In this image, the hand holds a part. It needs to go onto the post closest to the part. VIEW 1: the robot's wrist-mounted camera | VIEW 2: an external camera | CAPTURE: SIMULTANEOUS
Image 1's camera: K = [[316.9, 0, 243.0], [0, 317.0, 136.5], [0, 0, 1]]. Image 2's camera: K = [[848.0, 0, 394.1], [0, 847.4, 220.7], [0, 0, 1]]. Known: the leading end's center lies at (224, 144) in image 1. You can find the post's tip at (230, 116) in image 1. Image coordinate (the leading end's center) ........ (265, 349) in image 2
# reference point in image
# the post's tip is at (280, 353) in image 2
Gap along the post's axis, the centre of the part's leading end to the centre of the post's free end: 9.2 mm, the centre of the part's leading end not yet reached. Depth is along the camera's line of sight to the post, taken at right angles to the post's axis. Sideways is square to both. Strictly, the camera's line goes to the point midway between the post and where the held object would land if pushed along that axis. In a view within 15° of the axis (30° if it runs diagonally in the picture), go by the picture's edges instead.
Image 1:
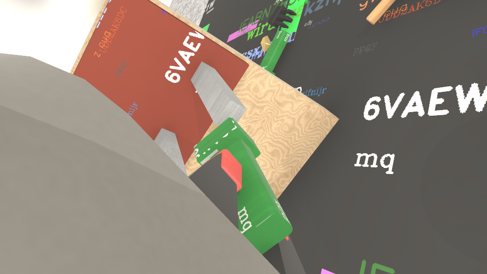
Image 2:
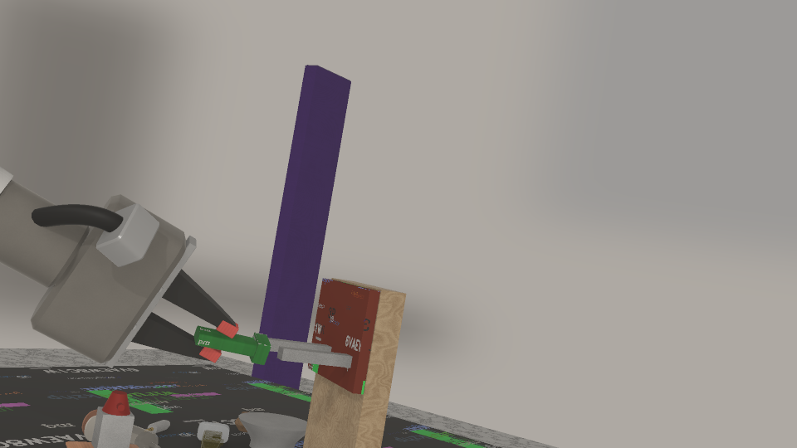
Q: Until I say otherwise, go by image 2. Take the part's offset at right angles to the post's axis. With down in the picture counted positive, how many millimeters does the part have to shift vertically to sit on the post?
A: 1.3 mm
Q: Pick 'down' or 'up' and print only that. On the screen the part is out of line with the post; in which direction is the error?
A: up
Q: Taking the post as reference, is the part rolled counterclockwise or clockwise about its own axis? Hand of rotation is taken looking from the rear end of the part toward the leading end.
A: Clockwise
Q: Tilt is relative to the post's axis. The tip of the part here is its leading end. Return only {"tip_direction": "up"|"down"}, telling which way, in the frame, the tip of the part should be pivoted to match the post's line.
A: {"tip_direction": "up"}
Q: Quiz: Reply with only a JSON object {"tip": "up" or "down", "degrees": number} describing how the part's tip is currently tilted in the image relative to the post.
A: {"tip": "down", "degrees": 5}
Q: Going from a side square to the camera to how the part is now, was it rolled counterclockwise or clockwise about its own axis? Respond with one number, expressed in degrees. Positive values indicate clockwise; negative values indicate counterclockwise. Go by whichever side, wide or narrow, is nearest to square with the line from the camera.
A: +23
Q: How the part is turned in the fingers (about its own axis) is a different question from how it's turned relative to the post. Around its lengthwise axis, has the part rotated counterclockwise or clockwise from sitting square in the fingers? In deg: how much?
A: Counterclockwise, 1 degree
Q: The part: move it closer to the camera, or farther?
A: Closer
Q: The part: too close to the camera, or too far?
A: Too far
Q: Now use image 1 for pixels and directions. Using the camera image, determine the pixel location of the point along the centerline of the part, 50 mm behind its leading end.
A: (256, 224)
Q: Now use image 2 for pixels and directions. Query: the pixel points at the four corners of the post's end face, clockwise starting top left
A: (278, 346), (283, 348), (281, 360), (276, 357)
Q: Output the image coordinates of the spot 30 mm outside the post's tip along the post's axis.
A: (243, 349)
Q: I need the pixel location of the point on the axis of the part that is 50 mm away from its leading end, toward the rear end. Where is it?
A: (204, 336)
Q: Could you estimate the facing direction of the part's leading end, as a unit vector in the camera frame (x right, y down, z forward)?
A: [0.88, 0.26, 0.40]
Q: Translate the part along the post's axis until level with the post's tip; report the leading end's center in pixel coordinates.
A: (276, 351)
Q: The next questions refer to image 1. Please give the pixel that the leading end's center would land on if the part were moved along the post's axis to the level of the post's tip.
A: (218, 134)
